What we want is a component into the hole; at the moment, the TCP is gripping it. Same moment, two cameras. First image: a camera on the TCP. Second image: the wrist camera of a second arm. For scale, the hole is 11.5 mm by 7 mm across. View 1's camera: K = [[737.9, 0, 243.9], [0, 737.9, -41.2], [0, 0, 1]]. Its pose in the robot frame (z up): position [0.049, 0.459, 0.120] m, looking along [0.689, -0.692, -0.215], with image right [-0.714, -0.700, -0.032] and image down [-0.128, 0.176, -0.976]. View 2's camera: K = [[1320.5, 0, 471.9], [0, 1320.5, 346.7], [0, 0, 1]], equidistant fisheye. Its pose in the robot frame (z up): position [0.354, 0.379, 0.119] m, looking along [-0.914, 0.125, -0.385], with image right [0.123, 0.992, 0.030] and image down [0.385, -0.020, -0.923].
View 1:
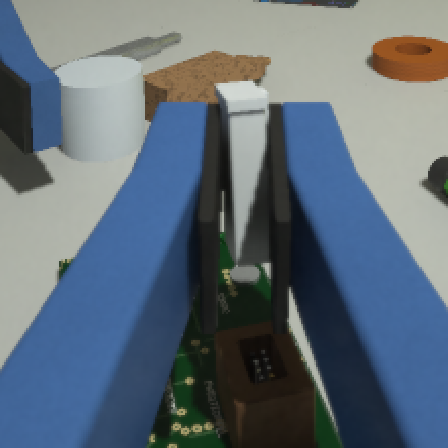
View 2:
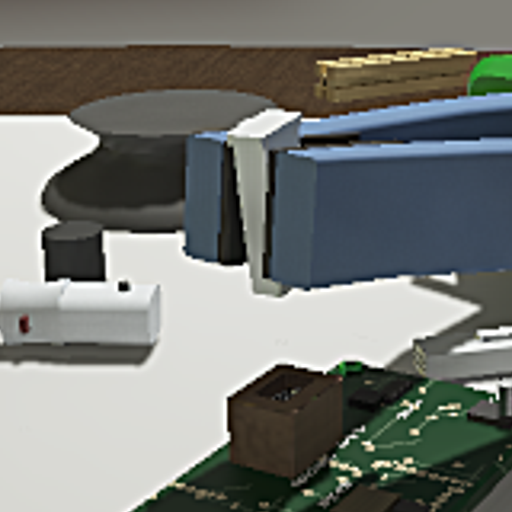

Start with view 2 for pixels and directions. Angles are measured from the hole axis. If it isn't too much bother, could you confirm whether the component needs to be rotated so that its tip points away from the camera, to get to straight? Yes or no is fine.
No
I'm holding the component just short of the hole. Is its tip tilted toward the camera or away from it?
Away from the camera.
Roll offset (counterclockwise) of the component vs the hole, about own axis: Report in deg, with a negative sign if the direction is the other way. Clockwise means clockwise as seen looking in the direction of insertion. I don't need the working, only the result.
-1
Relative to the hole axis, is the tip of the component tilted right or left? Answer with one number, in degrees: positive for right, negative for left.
+5
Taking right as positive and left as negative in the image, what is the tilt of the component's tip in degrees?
5°
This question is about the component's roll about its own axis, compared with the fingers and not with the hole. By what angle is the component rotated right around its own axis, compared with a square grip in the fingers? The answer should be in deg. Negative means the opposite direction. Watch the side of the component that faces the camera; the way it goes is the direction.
+12
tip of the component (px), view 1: [247, 251]
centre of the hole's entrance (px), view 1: [261, 357]
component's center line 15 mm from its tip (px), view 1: [243, 171]
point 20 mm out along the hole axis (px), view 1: [258, 262]
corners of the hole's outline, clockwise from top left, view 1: [236, 340], [271, 332], [289, 376], [251, 384]
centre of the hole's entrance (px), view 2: [285, 386]
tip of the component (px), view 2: [283, 283]
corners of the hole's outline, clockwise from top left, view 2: [252, 394], [285, 371], [317, 379], [284, 402]
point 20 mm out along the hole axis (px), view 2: [282, 284]
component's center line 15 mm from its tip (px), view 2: [273, 205]
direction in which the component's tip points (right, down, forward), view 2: [0.04, 0.87, 0.49]
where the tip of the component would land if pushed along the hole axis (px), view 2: [286, 392]
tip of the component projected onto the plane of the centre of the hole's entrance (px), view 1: [251, 351]
